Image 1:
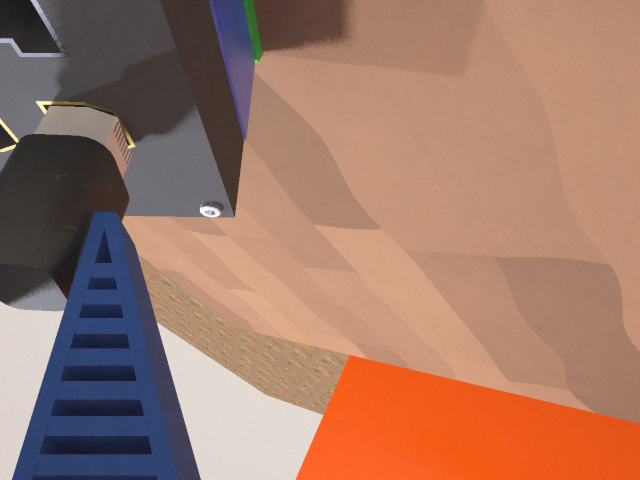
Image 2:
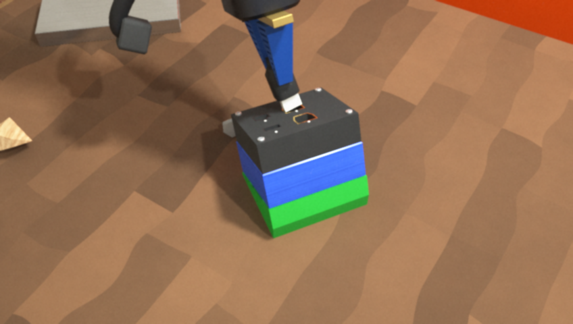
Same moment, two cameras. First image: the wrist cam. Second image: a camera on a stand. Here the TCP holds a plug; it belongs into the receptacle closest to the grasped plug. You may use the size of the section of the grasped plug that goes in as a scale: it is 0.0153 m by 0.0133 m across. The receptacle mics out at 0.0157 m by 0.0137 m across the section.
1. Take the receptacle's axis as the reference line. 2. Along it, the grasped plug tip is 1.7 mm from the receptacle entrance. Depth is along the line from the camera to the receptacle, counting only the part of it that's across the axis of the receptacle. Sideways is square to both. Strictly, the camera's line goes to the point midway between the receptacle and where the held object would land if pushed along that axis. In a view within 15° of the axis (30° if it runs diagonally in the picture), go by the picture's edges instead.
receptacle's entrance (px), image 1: [90, 129]
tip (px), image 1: [94, 135]
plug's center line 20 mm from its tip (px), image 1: [62, 204]
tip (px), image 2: [291, 105]
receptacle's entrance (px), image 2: [292, 107]
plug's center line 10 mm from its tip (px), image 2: [287, 95]
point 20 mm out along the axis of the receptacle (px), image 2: [288, 85]
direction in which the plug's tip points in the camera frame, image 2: [0.33, 0.78, 0.52]
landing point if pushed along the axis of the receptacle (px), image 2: [291, 107]
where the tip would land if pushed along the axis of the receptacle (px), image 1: [96, 128]
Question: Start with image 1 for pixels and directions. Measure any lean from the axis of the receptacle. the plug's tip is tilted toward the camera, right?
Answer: no
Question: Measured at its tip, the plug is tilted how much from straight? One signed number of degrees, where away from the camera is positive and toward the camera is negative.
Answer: +10°
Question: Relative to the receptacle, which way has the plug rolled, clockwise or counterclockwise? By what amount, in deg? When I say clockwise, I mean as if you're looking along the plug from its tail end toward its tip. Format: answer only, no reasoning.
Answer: 2° clockwise
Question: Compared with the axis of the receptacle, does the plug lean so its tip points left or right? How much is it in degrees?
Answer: 6° right
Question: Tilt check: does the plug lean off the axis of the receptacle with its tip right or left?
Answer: right
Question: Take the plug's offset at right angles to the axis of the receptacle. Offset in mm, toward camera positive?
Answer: 1 mm
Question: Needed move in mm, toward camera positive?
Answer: -1 mm
